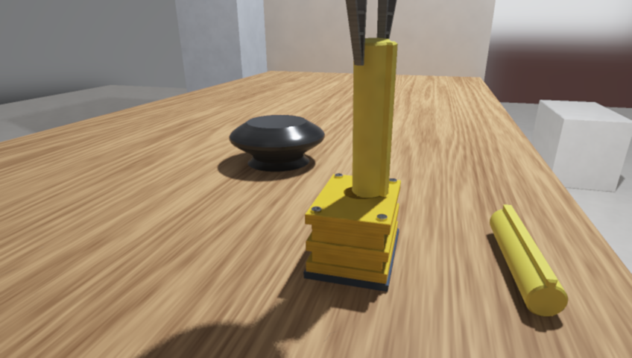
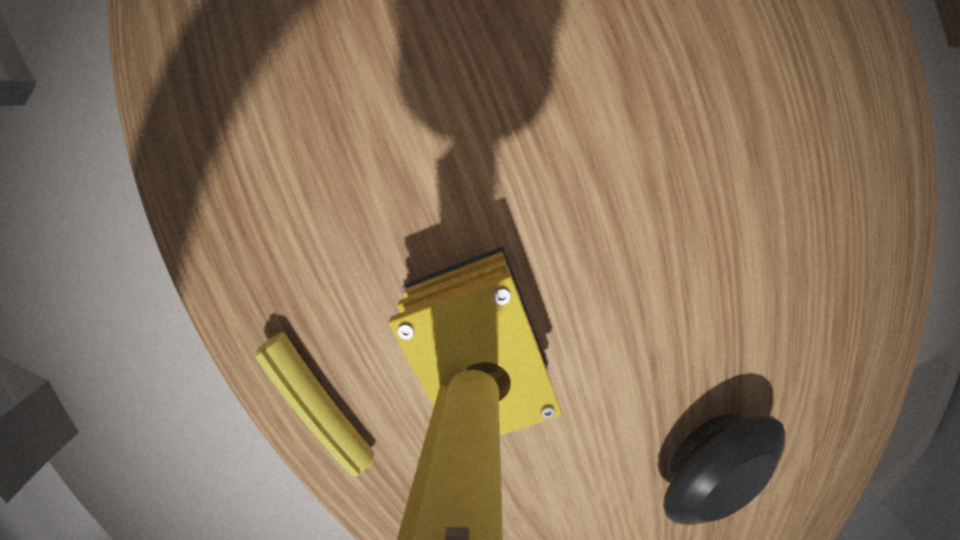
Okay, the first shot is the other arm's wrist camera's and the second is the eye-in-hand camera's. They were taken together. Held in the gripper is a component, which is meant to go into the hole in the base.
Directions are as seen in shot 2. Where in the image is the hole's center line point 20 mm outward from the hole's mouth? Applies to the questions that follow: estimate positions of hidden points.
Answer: [486, 414]
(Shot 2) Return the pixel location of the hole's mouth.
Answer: [484, 384]
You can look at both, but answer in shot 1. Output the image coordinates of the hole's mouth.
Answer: [359, 192]
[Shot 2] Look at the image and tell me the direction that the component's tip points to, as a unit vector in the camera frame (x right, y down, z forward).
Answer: [0.03, -0.18, 0.98]
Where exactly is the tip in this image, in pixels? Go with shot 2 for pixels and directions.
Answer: [473, 391]
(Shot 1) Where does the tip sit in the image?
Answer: [367, 191]
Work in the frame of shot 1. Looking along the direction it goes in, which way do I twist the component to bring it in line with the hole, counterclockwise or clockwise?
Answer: Twist it 21° counterclockwise.
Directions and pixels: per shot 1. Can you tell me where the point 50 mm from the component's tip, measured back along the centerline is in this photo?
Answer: [370, 118]
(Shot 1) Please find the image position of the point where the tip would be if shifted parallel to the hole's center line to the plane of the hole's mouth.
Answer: [367, 192]
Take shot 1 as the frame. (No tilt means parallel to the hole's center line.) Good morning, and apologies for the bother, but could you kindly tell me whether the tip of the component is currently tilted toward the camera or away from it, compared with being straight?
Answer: Away
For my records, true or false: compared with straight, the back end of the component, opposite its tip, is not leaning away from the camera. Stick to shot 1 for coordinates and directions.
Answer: True
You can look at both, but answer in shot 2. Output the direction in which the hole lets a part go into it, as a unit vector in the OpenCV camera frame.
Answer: [-0.02, -0.28, 0.96]
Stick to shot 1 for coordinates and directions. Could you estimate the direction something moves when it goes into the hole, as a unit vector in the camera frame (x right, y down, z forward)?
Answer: [0.00, 0.93, 0.37]
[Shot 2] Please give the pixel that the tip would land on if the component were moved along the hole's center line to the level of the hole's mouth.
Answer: [473, 389]
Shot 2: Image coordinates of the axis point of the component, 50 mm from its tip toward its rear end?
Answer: [465, 470]
